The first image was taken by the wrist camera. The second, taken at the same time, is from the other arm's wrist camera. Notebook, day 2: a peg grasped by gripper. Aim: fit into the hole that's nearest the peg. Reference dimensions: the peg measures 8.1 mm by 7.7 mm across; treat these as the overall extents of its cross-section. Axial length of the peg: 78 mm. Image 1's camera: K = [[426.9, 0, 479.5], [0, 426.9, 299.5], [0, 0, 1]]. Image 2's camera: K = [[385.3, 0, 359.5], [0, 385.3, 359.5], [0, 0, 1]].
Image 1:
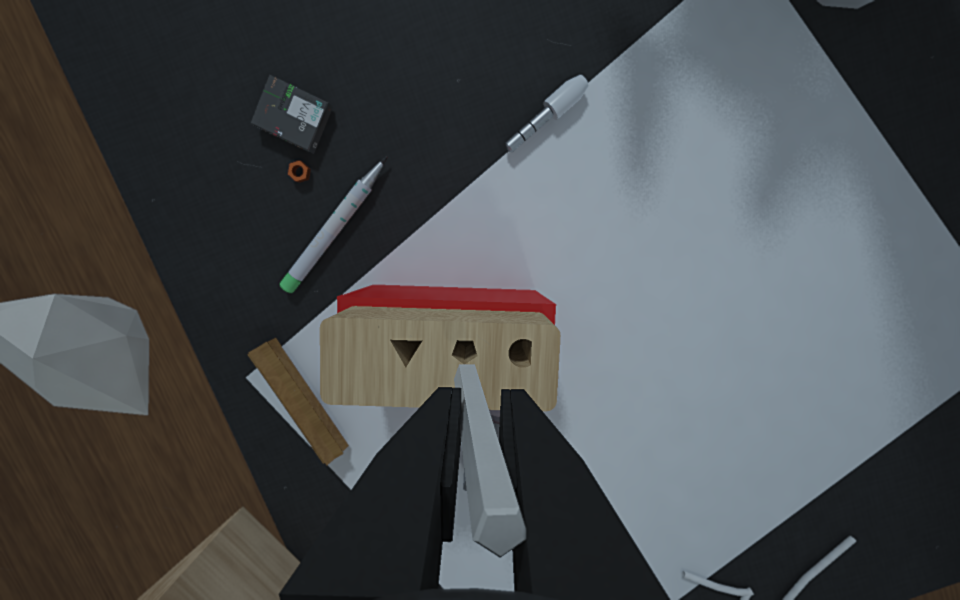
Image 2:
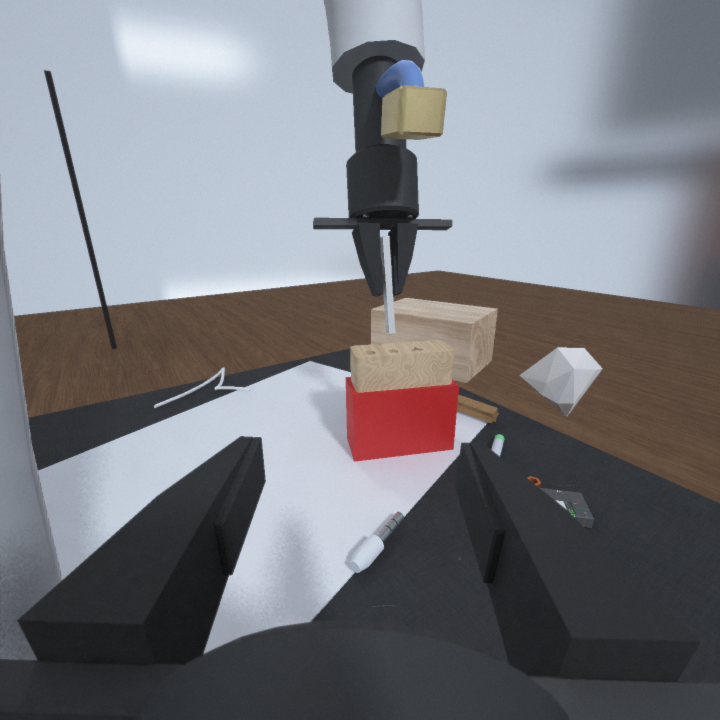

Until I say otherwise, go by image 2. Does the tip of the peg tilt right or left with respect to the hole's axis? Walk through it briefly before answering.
Tip at [391, 333]
50 mm back along its center line: [387, 272]
If it were straight, that would be at [392, 272]
The difference has a component of 5.2 px left
At about 1.27 px/mm, that's 5.2 / 1.27 = 4.1 mm
Its back end leans asin(4.1 / 50) = 5° that way, so its tip points right
Final answer: Right
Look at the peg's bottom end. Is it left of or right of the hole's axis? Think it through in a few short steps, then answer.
Tip at [391, 333], hole at [393, 350]
Gap along the axis ≈ 14.5 mm
Pushed straight in, it lands at [390, 349]
Its miss has a component of 2.6 px left
Scale that way ≈ 1.19 px/mm
Offset = 2.6 / 1.19 = 2.2 mm
Final answer: Left
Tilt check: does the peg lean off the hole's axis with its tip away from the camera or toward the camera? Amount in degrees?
1° away
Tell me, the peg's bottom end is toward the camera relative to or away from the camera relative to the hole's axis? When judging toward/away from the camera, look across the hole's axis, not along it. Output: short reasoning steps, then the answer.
Image 2: tip at [391, 333], hole at [393, 350]
Image 1: tip at [466, 374], hole at [464, 351]
Let g be the gap along the axis, d the offset away from image 2's camera, and s the offset to the right in image 2
s ≈ -2.1 mm
In image 2 it looks 14.8 mm out along the axis: 0.95 g + 0.32 d = 14.8
In image 1 it looks 7.2 mm out along the axis: 0.24 g + 0.95 d - 0.19 s = 7.2
Solving: g = 14.4 mm, d = 3.5 mm
Final answer: Away
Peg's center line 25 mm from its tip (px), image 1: [472, 402]
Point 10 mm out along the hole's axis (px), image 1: [463, 358]
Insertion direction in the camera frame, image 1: [-0.01, -0.12, 0.99]
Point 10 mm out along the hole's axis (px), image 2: [393, 339]
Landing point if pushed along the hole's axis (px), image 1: [467, 362]
